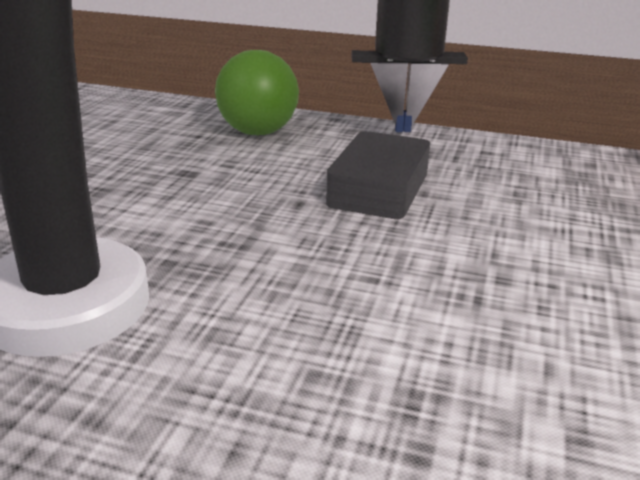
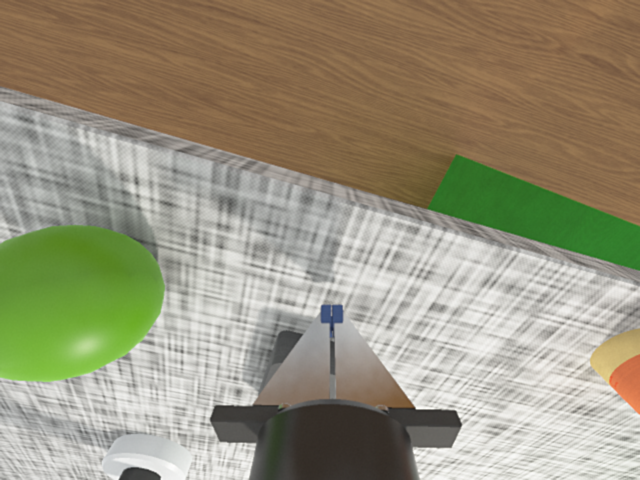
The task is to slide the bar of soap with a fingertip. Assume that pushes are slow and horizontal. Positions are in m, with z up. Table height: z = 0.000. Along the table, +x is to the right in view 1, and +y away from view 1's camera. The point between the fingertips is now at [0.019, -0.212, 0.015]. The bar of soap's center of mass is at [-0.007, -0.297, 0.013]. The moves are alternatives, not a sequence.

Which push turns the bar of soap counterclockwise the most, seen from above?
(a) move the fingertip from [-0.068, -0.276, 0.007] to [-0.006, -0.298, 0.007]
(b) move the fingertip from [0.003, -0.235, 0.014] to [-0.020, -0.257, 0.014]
(b)

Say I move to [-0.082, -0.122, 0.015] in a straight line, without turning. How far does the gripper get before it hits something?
All the way

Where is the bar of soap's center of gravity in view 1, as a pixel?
[380, 172]

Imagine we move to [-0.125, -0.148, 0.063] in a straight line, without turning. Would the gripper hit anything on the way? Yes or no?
Yes

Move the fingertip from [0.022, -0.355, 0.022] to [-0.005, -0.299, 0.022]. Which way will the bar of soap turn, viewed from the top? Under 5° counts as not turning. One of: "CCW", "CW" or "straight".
CW

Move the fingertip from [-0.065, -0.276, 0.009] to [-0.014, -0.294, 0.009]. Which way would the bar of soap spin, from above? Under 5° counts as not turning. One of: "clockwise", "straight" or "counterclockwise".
straight

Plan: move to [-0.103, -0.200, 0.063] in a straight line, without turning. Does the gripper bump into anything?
Yes.

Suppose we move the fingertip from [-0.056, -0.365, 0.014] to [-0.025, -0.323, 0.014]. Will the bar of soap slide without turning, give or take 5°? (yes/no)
yes

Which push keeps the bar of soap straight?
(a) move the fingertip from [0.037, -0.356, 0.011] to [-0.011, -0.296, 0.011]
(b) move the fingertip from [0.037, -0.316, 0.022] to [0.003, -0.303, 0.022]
(b)

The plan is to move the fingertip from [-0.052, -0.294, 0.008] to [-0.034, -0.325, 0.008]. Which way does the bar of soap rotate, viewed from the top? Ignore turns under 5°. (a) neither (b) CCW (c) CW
b

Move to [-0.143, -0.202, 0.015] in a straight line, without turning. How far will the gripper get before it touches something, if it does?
About 0.079 m

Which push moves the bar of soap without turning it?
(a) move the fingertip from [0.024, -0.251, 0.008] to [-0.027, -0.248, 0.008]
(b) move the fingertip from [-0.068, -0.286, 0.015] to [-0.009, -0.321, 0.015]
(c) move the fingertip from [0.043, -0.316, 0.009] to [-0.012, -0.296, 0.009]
(c)
